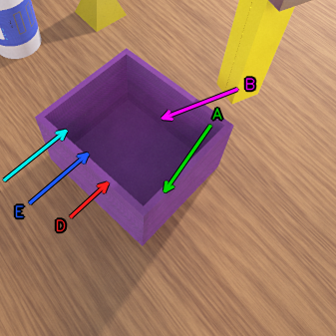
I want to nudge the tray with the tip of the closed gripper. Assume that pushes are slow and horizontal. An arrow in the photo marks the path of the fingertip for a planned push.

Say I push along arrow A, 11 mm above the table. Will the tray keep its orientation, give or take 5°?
No.
